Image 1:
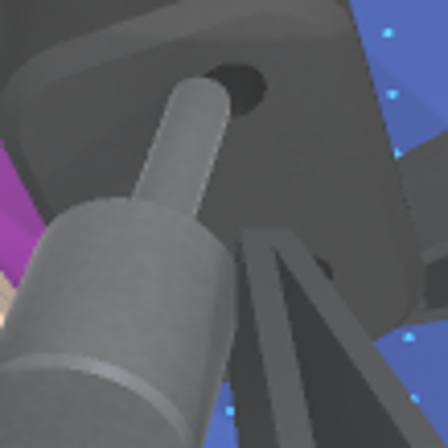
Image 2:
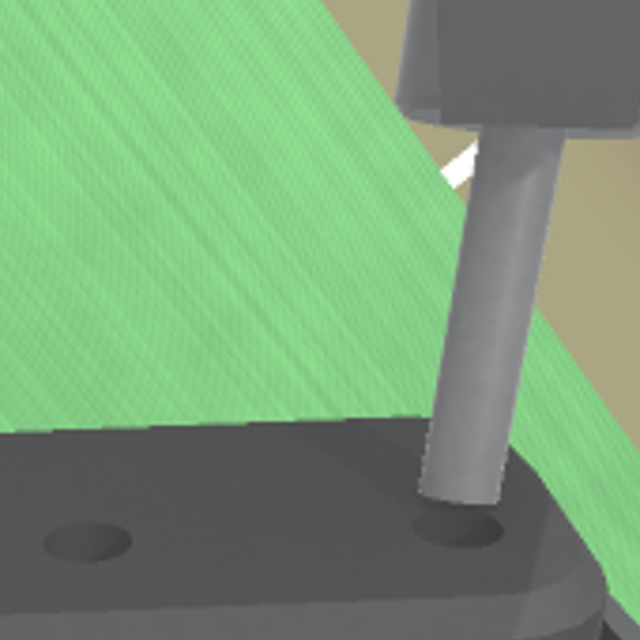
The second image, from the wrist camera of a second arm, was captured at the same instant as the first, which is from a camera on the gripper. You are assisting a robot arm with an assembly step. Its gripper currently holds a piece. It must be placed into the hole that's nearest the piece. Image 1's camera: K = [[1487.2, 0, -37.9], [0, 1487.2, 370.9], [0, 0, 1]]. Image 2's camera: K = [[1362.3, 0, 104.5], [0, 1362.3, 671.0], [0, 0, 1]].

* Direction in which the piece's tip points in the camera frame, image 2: [-0.10, 0.95, 0.30]
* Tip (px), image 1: [200, 102]
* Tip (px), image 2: [457, 496]
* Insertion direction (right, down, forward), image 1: [0.02, -0.74, 0.67]
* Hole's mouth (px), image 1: [232, 90]
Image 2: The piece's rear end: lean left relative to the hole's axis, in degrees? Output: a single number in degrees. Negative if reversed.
-3
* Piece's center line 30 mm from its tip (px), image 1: [88, 418]
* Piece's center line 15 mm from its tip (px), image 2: [511, 194]
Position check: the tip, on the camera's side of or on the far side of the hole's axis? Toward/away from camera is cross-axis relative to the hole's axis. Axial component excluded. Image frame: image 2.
Far side
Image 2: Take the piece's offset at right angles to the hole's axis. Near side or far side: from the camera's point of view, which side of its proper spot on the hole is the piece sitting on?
Far side
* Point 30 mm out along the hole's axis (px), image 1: [287, 431]
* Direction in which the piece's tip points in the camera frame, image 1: [0.31, -0.69, 0.66]
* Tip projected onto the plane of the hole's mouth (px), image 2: [456, 509]
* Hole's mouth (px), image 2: [457, 527]
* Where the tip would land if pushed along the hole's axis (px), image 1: [199, 96]
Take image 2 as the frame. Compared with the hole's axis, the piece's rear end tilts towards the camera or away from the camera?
Away
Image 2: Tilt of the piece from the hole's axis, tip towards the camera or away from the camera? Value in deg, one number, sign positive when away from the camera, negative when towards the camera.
-16
